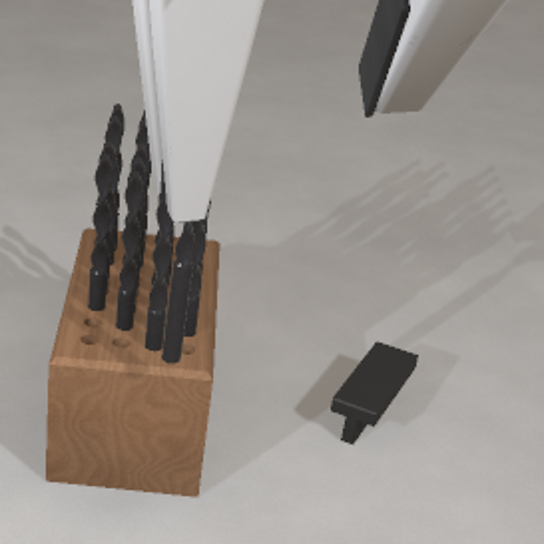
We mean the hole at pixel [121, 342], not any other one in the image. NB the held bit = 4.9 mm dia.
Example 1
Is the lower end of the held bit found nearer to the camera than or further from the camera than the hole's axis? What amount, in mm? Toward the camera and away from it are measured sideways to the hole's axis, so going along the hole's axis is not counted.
Nearer, 19.9 mm
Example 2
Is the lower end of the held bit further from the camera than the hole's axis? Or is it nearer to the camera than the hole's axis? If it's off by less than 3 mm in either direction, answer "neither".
Nearer
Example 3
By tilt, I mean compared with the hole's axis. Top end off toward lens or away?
away
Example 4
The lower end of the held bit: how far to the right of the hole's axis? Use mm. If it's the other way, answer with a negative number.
13.4
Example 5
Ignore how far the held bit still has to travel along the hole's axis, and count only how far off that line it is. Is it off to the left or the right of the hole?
right
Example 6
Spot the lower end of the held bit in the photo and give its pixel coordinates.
(170, 360)
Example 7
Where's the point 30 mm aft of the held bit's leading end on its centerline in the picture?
(184, 252)
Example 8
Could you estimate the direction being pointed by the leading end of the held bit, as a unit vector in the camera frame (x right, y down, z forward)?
[-0.09, 0.86, 0.51]
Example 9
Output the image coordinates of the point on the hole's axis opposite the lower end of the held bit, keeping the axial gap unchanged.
(123, 315)
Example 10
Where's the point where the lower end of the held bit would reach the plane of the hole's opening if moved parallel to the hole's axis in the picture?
(168, 388)
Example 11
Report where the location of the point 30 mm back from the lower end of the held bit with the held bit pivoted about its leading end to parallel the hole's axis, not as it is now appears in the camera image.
(181, 257)
